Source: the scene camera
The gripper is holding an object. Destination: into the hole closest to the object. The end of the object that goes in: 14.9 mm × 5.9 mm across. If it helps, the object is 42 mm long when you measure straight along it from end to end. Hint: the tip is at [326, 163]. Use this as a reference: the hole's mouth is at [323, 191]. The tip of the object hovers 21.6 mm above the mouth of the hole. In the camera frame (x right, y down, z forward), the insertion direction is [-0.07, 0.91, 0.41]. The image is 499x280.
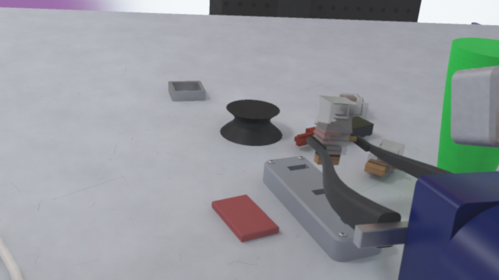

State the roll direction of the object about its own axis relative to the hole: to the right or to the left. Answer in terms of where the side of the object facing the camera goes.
Left
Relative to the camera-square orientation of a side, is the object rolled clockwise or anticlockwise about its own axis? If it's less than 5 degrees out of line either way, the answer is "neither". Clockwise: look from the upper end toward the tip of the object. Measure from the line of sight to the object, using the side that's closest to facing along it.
Anticlockwise
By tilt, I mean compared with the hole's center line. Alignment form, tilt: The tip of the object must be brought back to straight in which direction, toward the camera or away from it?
The tip must be brought back 8° away from the camera.
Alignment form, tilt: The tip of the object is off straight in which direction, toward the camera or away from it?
The tip is off straight by 8° toward the camera.
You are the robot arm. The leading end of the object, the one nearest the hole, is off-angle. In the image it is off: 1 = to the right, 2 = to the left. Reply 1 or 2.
2
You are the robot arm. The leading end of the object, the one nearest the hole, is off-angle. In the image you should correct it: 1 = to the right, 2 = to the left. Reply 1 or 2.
1
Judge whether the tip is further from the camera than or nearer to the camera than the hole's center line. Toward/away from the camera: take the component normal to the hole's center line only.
Nearer
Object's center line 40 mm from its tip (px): [337, 103]
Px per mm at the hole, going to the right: 1.5
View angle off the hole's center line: 61 degrees
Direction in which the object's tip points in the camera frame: [-0.14, 0.95, 0.29]
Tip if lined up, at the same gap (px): [327, 162]
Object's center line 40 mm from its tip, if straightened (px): [334, 104]
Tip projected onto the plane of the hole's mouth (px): [321, 192]
